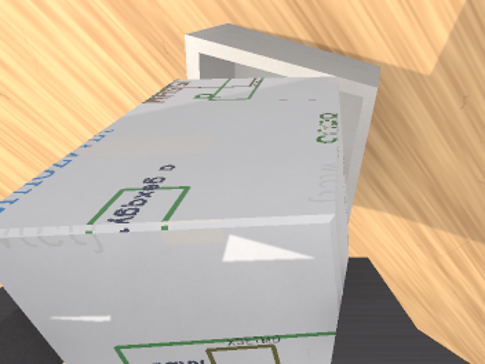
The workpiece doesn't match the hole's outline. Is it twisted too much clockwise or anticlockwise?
anticlockwise
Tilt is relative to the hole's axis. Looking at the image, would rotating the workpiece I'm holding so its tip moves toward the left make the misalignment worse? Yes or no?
Yes
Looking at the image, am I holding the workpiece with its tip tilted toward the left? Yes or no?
Yes
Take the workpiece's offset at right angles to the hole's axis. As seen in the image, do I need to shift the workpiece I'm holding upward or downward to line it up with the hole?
downward
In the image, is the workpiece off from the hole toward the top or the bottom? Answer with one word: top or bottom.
top
